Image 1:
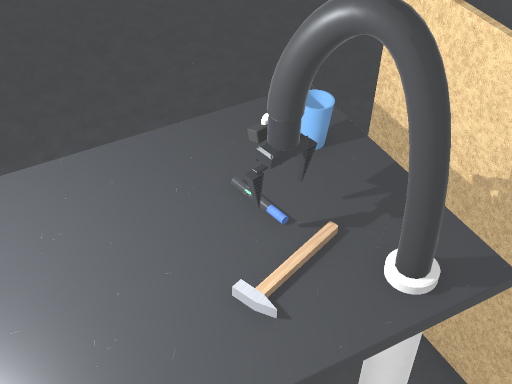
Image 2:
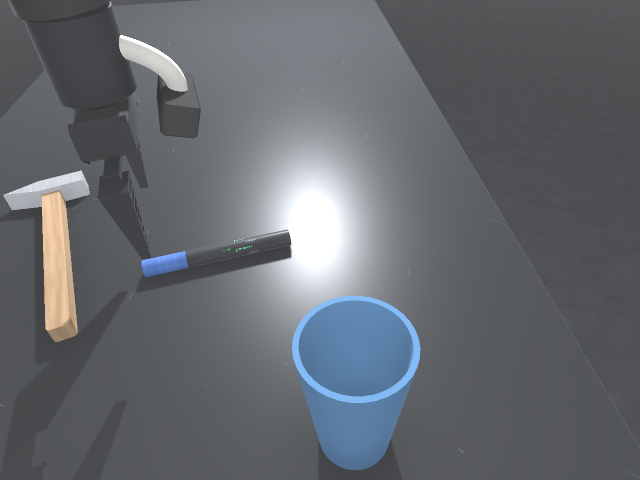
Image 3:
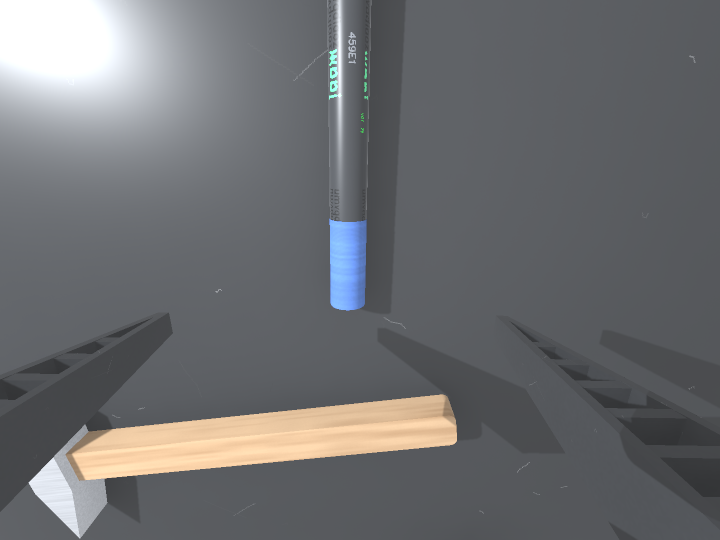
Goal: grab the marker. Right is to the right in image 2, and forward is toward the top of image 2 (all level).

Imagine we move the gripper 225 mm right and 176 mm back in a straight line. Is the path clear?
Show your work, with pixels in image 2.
Path of the gripper's tip: [145, 219] to [446, 400]
Height above the table: 62 mm to 62 mm
After 148 mm, a finger hits the cup at [299, 324].
Answer: No.
